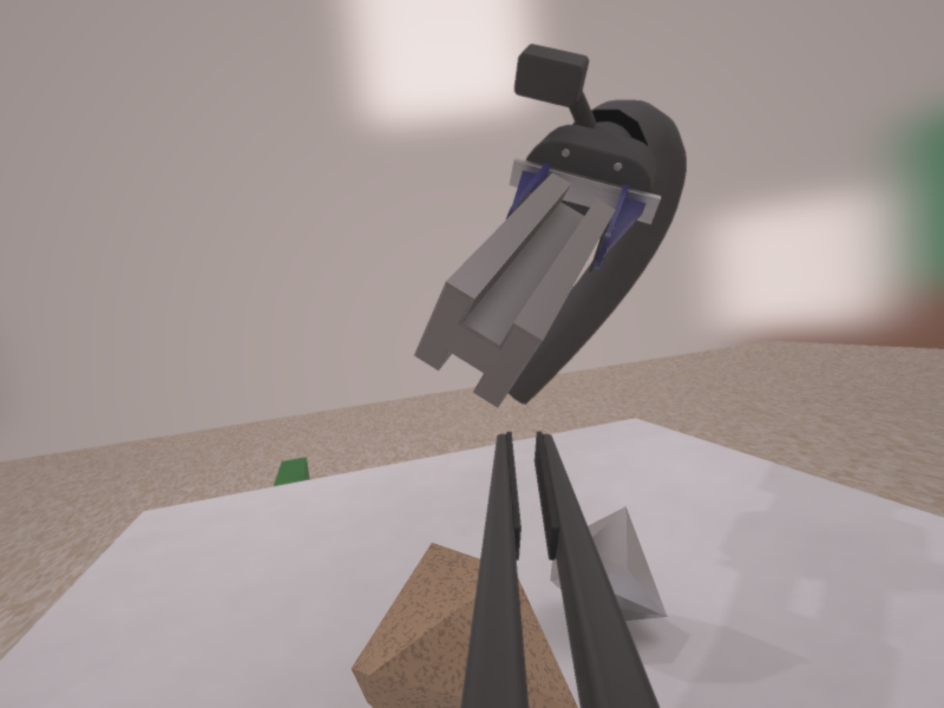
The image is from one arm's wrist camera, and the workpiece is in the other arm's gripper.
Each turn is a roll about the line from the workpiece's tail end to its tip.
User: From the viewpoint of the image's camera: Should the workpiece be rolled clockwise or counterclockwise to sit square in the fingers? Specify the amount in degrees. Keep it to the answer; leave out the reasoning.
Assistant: counterclockwise, 14 degrees

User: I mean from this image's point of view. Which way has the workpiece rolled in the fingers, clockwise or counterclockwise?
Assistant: clockwise

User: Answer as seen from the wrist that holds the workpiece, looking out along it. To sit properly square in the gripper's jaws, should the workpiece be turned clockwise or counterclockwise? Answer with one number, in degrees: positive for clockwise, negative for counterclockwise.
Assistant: +14

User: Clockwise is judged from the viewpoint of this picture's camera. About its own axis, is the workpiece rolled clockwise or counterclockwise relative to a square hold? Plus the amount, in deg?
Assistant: clockwise, 14 degrees
